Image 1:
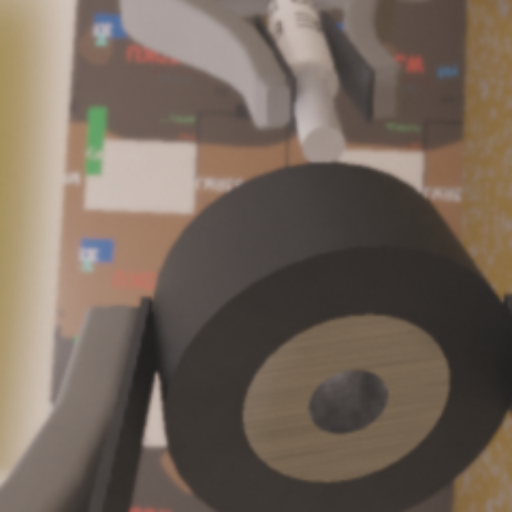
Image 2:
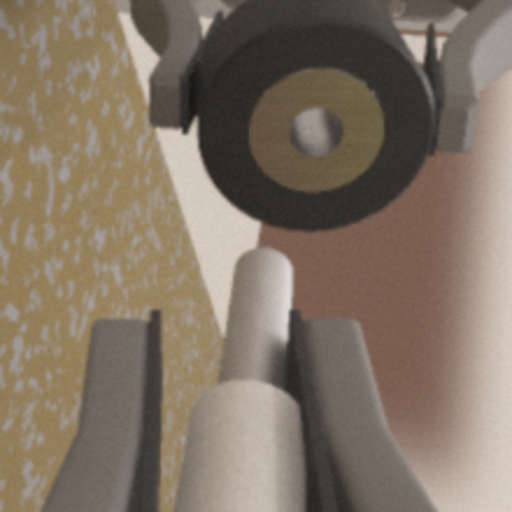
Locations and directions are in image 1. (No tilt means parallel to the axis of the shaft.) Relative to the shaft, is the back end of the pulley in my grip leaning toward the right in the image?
Yes

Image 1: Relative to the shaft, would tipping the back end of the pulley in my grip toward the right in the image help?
No

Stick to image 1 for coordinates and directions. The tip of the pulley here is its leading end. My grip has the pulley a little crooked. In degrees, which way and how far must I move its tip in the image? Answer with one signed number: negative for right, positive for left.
-7°

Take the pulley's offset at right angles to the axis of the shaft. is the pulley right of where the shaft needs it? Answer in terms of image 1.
no
